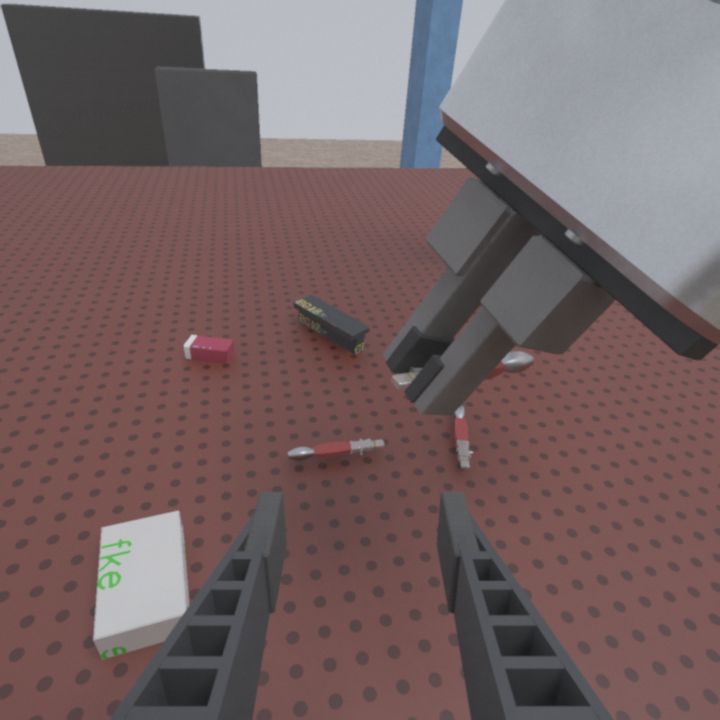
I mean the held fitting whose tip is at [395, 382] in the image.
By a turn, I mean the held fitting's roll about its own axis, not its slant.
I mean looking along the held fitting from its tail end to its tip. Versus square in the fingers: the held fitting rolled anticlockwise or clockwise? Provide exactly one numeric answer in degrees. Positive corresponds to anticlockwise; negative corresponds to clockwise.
-12

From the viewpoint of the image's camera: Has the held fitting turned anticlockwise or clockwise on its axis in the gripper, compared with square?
anticlockwise
